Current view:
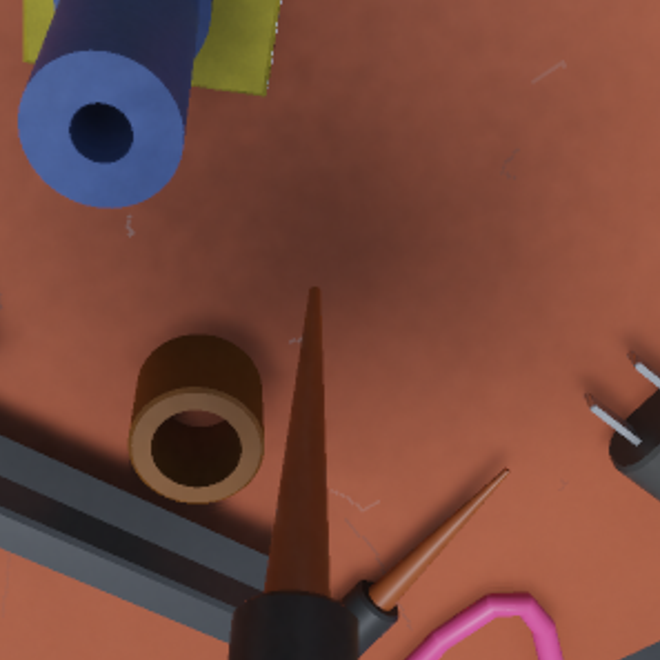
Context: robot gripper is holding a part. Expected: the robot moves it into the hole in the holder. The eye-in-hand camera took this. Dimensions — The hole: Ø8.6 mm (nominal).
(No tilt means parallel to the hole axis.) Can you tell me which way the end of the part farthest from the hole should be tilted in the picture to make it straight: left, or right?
Right
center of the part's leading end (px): (315, 290)
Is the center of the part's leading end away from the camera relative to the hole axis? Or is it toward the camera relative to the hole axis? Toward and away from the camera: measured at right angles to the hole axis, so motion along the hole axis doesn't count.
away
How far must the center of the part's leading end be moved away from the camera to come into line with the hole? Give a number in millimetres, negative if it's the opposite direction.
-9.1
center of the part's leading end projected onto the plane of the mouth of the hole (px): (310, 215)
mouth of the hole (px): (101, 133)
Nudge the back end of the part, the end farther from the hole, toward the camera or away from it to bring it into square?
Toward the camera
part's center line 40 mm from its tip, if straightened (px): (328, 507)
